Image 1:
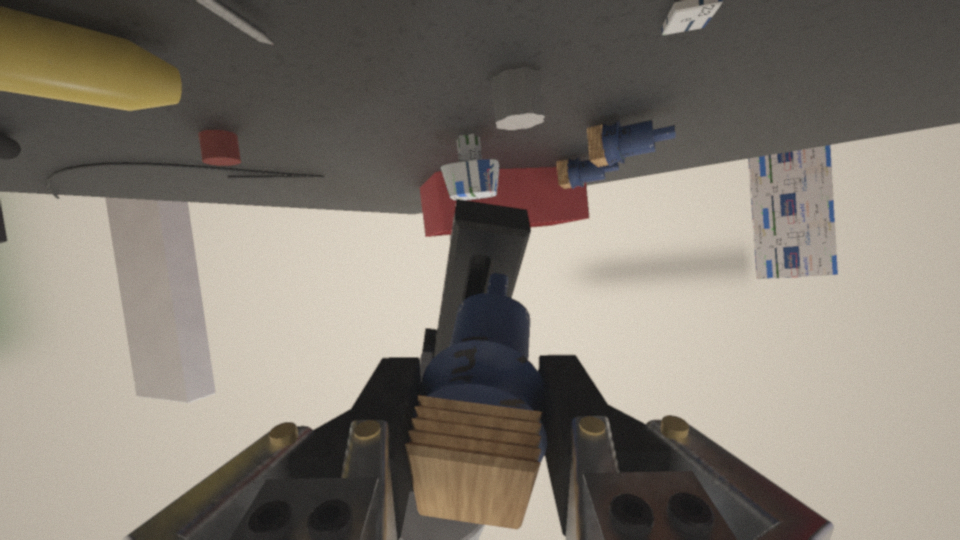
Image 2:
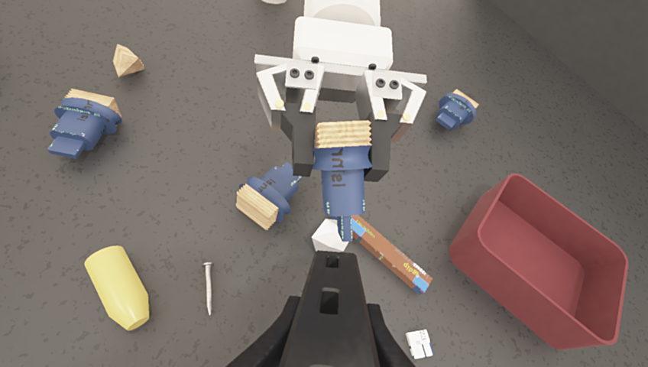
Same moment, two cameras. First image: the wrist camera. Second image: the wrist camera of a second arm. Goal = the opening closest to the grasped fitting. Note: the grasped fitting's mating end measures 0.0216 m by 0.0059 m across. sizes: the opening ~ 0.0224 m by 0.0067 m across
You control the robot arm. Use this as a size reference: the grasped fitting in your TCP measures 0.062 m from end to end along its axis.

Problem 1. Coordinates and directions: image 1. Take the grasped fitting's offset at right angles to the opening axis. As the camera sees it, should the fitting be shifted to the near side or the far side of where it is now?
the far side
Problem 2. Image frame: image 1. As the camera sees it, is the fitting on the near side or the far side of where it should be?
the near side
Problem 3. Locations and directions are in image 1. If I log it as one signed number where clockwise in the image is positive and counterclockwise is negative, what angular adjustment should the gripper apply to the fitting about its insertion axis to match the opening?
7.5°
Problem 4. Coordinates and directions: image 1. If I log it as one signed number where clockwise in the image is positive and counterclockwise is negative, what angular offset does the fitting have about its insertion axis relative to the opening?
-7.5°
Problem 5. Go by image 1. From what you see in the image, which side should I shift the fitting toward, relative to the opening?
The left
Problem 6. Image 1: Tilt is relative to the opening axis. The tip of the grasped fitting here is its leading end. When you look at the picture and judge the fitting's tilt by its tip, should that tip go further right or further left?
The tip should go further left.
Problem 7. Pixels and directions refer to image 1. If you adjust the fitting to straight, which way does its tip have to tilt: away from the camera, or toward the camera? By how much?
Away from the camera, 3.4 degrees
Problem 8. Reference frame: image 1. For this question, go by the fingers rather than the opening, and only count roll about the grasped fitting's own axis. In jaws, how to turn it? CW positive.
-2.3°
